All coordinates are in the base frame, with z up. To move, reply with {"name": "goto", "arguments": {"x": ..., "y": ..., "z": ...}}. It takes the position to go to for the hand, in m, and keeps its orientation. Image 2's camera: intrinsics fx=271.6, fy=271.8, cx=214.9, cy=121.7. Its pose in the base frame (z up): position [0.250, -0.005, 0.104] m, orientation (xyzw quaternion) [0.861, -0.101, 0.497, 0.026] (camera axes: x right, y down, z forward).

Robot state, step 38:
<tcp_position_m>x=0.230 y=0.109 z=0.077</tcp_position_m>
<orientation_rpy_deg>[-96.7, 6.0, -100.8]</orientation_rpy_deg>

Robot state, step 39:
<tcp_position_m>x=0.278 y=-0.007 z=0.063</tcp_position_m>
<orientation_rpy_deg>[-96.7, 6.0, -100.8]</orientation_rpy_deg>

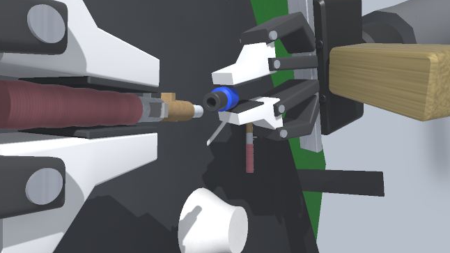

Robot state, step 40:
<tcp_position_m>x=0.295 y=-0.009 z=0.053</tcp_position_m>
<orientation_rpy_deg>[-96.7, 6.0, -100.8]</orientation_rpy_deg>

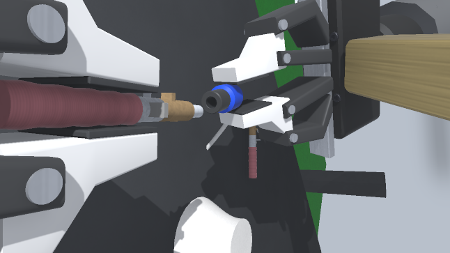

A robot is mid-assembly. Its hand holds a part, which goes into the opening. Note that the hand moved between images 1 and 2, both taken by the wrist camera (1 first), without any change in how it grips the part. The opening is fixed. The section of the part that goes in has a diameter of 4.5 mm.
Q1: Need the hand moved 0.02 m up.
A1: {"name": "goto", "arguments": {"x": 0.295, "y": -0.009, "z": 0.073}}

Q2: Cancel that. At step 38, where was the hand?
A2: x=0.230 y=0.109 z=0.077

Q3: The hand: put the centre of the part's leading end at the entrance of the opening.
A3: {"name": "goto", "arguments": {"x": 0.306, "y": -0.007, "z": 0.052}}
